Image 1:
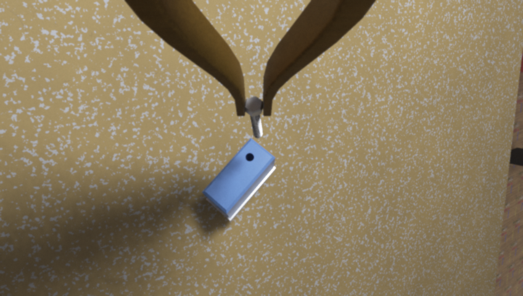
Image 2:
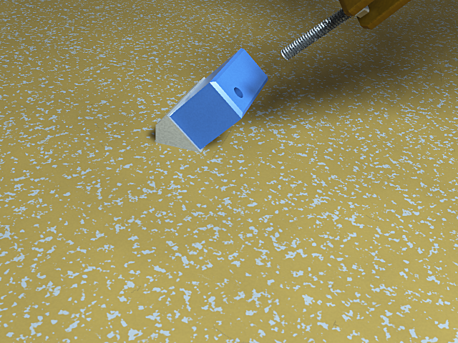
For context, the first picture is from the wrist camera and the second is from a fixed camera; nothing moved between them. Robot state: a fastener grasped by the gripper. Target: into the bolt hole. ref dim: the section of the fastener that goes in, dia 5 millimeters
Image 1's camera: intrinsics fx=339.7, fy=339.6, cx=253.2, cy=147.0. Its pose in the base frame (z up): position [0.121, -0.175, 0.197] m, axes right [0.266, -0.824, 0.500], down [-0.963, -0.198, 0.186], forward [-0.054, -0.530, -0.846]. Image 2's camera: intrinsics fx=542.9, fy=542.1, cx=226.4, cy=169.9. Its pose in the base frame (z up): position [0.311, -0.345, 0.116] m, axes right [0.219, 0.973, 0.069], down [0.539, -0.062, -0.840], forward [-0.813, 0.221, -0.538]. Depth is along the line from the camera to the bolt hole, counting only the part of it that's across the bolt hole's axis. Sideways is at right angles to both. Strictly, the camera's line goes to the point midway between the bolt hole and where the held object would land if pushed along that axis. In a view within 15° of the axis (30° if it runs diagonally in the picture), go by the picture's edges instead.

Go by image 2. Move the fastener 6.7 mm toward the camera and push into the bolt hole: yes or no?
No. That move goes the wrong way. Tilt the fastener's tail end 4° up in the image, pivoting on its tip. Move the fastener 6.7 mm away from the camera. Then guide it straight in.
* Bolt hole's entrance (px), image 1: (249,157)
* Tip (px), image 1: (257,134)
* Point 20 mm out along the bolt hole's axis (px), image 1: (248,147)
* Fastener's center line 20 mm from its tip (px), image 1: (255,118)
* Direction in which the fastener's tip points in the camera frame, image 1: [0.07, 0.34, 0.94]
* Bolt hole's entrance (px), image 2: (238,92)
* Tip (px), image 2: (284,55)
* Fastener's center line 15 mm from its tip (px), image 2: (315,33)
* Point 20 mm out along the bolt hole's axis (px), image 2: (272,65)
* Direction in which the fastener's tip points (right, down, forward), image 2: [-0.73, 0.43, 0.53]
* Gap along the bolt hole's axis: 29.5 mm
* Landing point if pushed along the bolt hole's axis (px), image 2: (232,96)
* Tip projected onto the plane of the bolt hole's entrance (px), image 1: (257,150)
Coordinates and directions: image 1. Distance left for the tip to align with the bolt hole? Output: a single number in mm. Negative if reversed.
5.2
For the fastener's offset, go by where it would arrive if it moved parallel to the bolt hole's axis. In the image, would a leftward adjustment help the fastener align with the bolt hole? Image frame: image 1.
Yes
